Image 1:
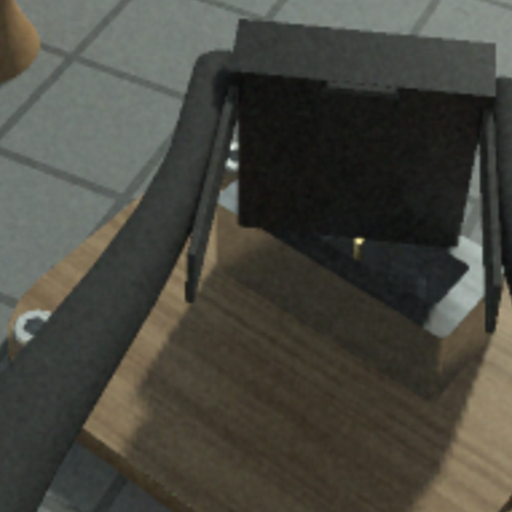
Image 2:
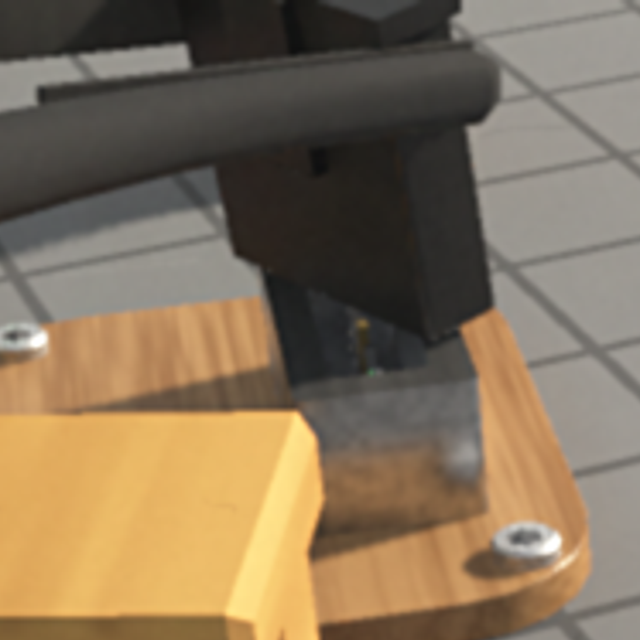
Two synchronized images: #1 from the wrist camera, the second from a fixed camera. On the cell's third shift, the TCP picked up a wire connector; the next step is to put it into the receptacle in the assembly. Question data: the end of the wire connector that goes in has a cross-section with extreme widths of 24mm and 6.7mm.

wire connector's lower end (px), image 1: (349,215)
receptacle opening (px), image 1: (359,231)
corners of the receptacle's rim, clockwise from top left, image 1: (251,197), (291,162), (472,266), (435,307)
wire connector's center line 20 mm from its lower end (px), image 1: (361,89)
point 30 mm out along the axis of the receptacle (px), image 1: (382,16)
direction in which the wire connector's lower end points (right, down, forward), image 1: [-0.05, 0.70, 0.71]
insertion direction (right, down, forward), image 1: [-0.05, 0.76, 0.64]
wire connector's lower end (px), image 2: (361,282)
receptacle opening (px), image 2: (360,304)
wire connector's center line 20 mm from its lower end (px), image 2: (312,28)
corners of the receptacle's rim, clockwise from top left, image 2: (294,248), (385,237), (431,366), (331,379)
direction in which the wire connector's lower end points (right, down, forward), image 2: [0.09, 0.78, 0.62]
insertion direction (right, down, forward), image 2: [0.03, 0.82, 0.57]
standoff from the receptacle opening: 1.0 mm
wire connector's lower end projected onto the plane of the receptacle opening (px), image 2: (362,294)
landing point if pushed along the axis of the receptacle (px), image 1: (348,221)

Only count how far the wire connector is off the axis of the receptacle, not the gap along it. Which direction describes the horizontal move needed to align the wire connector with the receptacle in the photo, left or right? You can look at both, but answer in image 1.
Right

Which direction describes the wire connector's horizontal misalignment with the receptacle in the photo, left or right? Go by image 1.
Left

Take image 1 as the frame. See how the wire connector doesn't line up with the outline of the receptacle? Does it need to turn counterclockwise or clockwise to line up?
clockwise

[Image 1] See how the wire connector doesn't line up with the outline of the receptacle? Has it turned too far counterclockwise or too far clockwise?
counterclockwise

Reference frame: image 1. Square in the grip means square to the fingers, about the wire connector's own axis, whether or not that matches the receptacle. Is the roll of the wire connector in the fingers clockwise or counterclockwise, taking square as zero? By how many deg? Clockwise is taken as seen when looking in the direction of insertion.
0°

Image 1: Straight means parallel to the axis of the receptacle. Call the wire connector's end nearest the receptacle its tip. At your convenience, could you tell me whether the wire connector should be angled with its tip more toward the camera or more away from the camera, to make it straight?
Toward

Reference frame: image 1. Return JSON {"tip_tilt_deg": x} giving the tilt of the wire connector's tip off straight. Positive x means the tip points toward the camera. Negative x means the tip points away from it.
{"tip_tilt_deg": -5}

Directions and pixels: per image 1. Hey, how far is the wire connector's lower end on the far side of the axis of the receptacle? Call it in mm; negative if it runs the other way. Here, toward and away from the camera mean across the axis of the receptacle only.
1.3

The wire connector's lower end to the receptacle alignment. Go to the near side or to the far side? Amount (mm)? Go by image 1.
near side, 1.3 mm

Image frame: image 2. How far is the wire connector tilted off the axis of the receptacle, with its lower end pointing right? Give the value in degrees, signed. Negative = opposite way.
4

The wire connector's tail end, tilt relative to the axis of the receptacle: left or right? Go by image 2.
left
